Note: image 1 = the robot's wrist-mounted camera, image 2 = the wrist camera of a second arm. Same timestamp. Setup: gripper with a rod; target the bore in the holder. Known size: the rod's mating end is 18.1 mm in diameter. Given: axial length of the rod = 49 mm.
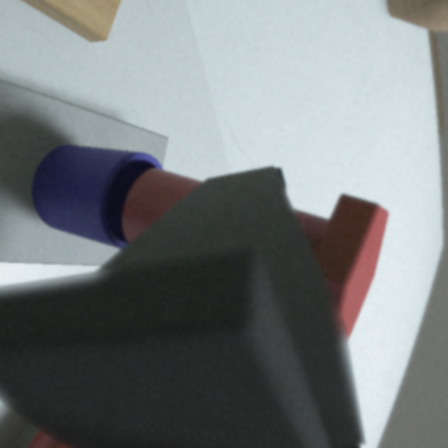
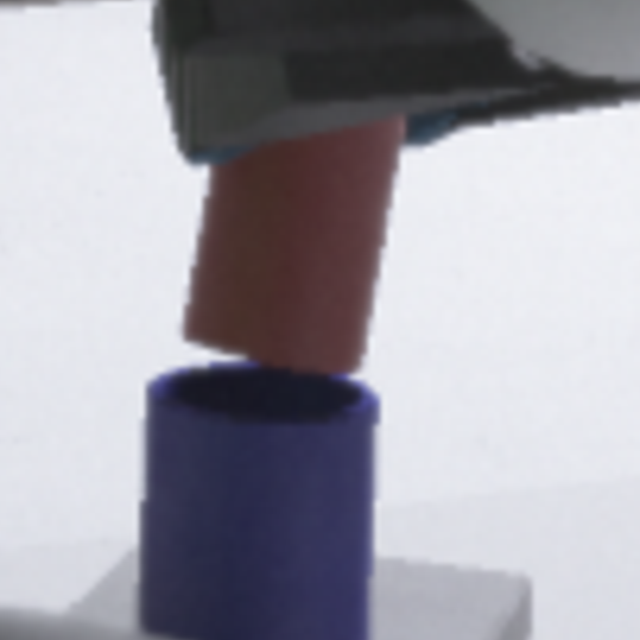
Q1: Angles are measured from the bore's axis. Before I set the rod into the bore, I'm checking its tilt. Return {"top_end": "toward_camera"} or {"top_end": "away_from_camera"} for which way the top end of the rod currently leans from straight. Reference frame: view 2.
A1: {"top_end": "away_from_camera"}
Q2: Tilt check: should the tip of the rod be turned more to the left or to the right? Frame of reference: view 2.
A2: right
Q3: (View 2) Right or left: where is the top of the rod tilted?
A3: right
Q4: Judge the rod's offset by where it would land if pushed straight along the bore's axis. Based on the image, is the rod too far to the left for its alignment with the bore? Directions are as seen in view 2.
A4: No
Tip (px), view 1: [149, 207]
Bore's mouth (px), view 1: [137, 202]
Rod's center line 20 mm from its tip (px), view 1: [226, 234]
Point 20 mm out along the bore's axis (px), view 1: [208, 216]
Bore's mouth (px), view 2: [262, 389]
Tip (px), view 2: [271, 351]
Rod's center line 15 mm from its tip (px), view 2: [298, 198]
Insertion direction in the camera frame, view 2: [-0.04, 1.00, 0.05]
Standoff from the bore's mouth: 0.39 cm
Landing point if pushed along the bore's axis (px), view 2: [269, 391]
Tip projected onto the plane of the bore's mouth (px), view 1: [136, 205]
